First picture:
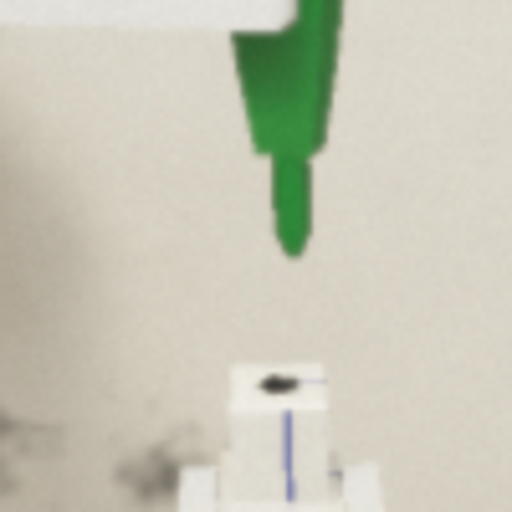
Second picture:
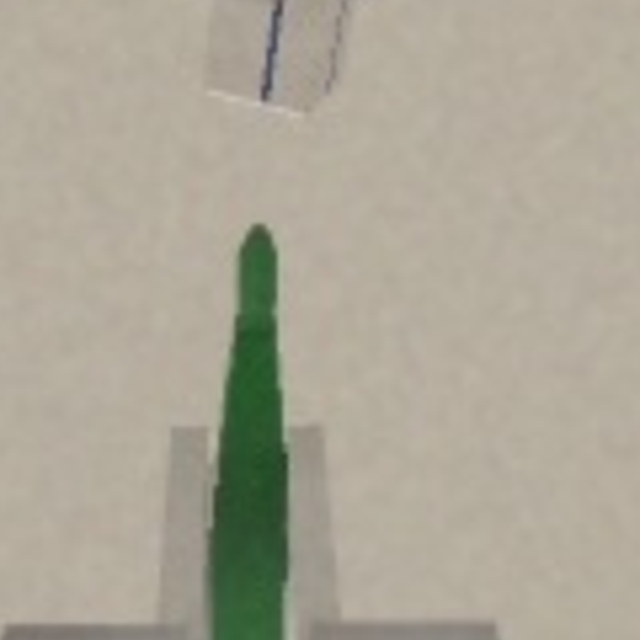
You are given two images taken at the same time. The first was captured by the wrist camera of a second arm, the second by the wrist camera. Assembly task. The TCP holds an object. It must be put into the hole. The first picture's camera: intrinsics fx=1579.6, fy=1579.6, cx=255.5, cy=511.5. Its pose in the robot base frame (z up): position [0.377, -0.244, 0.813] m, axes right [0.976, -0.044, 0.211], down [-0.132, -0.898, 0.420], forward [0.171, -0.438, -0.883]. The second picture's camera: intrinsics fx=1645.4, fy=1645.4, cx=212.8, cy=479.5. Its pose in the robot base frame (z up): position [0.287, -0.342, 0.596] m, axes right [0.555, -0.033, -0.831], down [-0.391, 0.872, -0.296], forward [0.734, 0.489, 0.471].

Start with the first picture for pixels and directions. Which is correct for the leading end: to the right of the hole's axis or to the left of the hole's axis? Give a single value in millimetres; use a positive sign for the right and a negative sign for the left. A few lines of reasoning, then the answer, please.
Leading end at (293, 257), hole at (278, 384)
Gap along the axis ≈ 13.5 mm
Pushed straight in, it lands at (294, 384)
Its miss has a component of 16.5 px to the right
Scale that way ≈ 10.05 px/mm
Offset = 16.5 / 10.05 = 1.6 mm
So: 1.6
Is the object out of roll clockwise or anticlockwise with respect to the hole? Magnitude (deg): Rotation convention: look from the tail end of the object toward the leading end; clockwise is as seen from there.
Hard to tell from this view: probably between 33° clockwise and 1° clockwise. A closer look or another angle would help.
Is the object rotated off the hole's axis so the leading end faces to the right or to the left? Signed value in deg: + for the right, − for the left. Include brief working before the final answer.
Leading end at (293, 257)
10 mm back along its center line: (290, 152)
If it were straight, that would be at (292, 155)
The difference has a component of 2.2 px to the left
At about 10.87 px/mm, that's 2.2 / 10.87 = 0.2 mm
Its tail end leans asin(0.2 / 10) = 1° that way, so its leading end points to the right
So: 1
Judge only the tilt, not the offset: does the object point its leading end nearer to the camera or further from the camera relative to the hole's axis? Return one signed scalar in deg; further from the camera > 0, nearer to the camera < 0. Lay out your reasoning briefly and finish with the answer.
Leading end at (293, 257)
10 mm back along its center line: (290, 152)
If it were straight, that would be at (292, 155)
The difference has a component of 4.3 px further from the camera
At about 3.65 px/mm, that's 4.3 / 3.65 = 1.2 mm
Its tail end leans asin(1.2 / 10) = 7° that way, so its leading end points nearer to the camera
So: -7
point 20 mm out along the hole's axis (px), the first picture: (275, 192)
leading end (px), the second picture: (258, 226)
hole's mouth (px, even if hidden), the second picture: (272, 90)
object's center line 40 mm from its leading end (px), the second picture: (247, 591)
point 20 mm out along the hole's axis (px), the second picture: (242, 296)
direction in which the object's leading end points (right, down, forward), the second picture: [0.02, -0.87, -0.49]
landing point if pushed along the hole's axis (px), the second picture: (279, 85)
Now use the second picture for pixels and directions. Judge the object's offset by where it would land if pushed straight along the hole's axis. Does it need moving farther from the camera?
No.
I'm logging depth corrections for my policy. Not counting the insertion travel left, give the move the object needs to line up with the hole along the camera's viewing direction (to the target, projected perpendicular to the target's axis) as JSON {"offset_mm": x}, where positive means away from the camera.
{"offset_mm": -1.6}
